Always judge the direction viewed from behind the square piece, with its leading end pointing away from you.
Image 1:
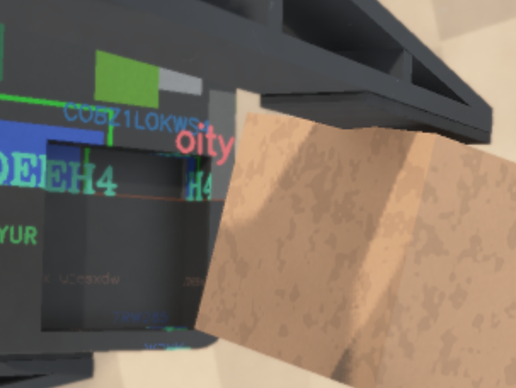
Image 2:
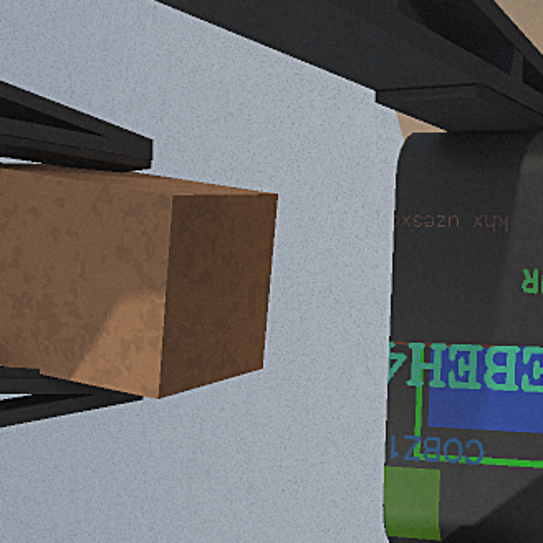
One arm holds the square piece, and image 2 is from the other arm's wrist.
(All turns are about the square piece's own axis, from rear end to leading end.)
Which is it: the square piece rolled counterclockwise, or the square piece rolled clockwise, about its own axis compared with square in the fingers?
Clockwise
